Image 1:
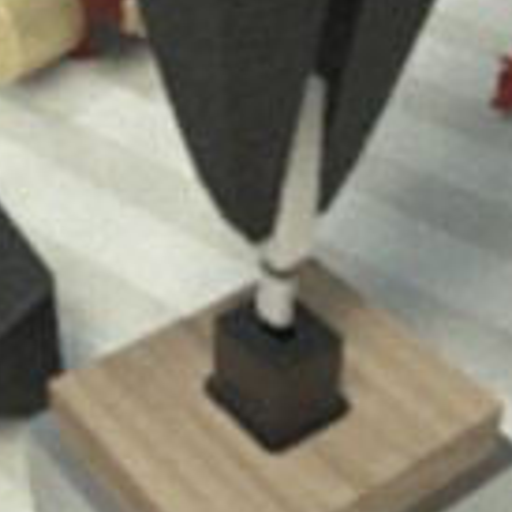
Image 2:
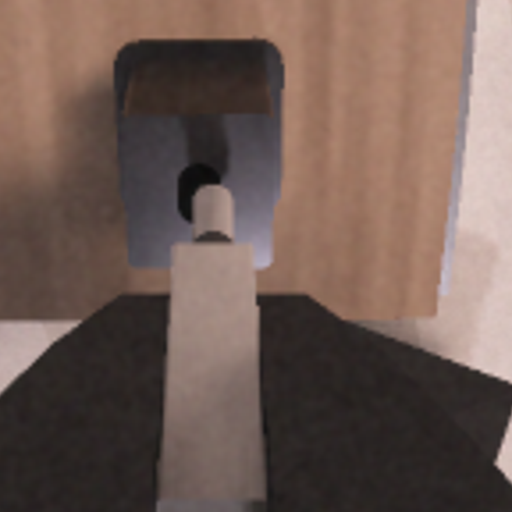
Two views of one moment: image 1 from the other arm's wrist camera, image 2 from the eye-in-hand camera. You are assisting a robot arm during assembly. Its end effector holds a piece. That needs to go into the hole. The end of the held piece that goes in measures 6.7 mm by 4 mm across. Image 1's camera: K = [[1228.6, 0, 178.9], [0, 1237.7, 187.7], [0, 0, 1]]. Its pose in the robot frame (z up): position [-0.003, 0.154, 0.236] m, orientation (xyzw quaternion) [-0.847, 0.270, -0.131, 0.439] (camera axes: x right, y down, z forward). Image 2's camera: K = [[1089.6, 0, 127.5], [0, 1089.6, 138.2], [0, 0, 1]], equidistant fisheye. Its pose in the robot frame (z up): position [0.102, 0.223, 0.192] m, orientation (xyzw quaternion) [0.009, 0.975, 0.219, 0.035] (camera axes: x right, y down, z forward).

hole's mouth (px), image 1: [278, 328]
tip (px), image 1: [274, 313]
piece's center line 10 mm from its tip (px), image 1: [276, 268]
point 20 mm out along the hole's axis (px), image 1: [282, 238]
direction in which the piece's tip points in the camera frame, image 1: [0.01, 0.81, 0.58]
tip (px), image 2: [213, 211]
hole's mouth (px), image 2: [198, 194]
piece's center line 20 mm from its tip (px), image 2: [213, 324]
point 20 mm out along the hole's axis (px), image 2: [197, 299]
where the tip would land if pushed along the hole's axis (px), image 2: [213, 189]
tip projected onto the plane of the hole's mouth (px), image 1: [273, 334]
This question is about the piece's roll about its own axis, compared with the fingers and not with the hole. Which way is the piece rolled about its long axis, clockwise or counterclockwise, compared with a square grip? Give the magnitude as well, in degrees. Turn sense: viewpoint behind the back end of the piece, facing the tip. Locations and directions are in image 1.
0°
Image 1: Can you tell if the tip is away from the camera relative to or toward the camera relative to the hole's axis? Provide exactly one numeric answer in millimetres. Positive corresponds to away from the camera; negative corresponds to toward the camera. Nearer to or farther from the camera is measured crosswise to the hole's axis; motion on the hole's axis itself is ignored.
-1.4
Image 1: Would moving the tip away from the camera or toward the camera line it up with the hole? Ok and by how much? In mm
1.4 mm away
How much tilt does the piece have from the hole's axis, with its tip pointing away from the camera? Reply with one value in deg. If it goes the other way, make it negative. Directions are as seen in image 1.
0
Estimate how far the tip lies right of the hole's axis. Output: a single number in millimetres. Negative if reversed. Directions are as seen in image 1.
-0.8
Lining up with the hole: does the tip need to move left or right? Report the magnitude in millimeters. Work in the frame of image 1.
0.8 mm right
